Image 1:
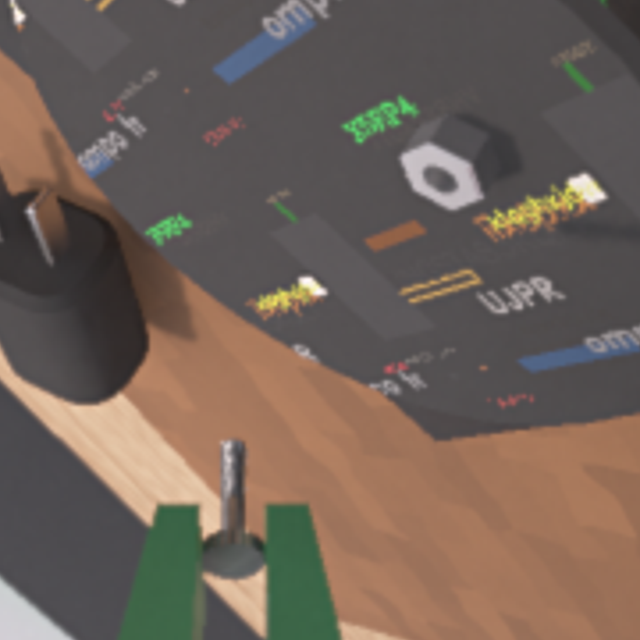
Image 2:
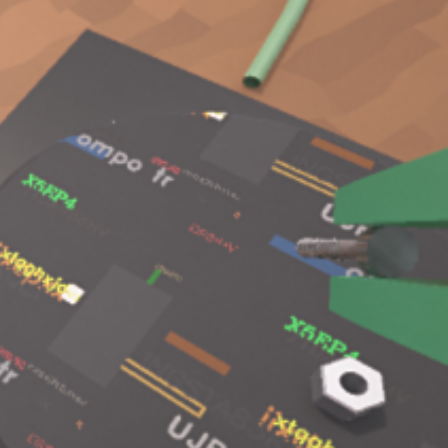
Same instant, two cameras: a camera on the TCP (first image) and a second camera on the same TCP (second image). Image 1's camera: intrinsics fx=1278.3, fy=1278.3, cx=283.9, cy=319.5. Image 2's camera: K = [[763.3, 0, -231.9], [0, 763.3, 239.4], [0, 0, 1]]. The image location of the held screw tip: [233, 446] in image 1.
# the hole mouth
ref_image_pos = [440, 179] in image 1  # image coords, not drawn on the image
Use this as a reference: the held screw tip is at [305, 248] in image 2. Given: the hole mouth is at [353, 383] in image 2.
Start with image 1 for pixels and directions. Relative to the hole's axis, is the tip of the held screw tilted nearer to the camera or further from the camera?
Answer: further
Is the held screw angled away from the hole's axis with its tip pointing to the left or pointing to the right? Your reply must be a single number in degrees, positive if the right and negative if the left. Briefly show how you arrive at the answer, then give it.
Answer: Tip at [233, 446]
10 mm back along its center line: [233, 515]
If it were straight, that would be at [189, 516]
The difference has a component of 36.9 px to the right
At about 8.85 px/mm, that's 36.9 / 8.85 = 4.2 mm
Its back end leans asin(4.2 / 10) = 25° that way, so its tip points to the left
=> -25
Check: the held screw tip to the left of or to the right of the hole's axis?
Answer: left
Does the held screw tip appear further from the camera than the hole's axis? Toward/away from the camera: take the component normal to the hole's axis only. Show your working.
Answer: Image 1: tip at [233, 446], hole at [440, 179]
Image 2: tip at [305, 248], hole at [353, 383]
Let g be the gap along the axis, d the offset away from image 1's camera, and s the offset to the right in image 1
s ≈ -3.9 mm
In image 1 it looks 38.9 mm out along the axis: 0.82 g + 0.57 d + 0.01 s = 38.9
In image 2 it looks 10.4 mm out along the axis: 0.52 g - 0.51 d - 0.69 s = 10.4
Solving: g = 33.9 mm, d = 19.5 mm
=> yes
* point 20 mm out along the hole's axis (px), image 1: [359, 310]
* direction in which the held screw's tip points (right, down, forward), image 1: [-0.02, -0.71, 0.70]
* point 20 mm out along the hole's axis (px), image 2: [410, 340]
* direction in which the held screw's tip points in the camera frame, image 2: [-0.01, -0.01, 1.00]
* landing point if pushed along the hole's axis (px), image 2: [235, 335]
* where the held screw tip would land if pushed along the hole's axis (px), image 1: [366, 236]
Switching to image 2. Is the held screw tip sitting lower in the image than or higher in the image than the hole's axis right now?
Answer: higher
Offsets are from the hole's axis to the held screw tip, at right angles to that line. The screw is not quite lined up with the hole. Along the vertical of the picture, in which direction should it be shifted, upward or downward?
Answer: Downward
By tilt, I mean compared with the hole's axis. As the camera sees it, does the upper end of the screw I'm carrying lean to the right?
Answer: Yes
